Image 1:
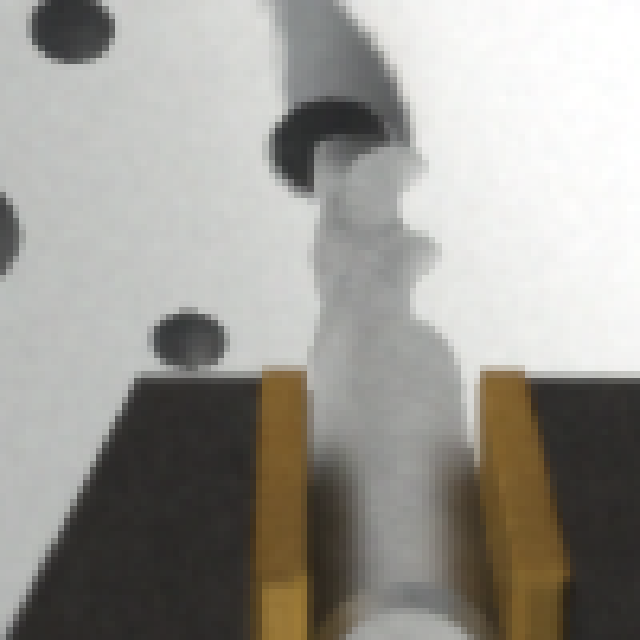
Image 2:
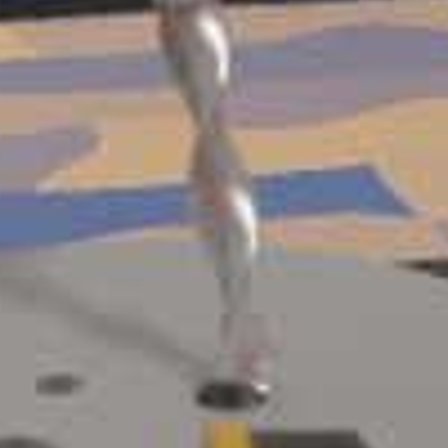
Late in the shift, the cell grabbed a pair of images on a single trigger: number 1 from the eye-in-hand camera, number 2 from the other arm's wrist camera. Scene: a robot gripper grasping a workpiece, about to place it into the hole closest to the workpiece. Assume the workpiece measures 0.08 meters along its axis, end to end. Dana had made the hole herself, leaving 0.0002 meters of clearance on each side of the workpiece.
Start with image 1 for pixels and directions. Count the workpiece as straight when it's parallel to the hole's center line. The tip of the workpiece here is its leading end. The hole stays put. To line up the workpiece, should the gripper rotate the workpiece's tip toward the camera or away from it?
Rotate the tip 21.8° toward the camera.
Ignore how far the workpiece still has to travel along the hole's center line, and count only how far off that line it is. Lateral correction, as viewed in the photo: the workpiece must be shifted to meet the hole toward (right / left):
Left
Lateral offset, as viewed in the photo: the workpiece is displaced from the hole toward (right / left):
Right
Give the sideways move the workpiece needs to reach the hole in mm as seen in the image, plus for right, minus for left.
-2.7 mm
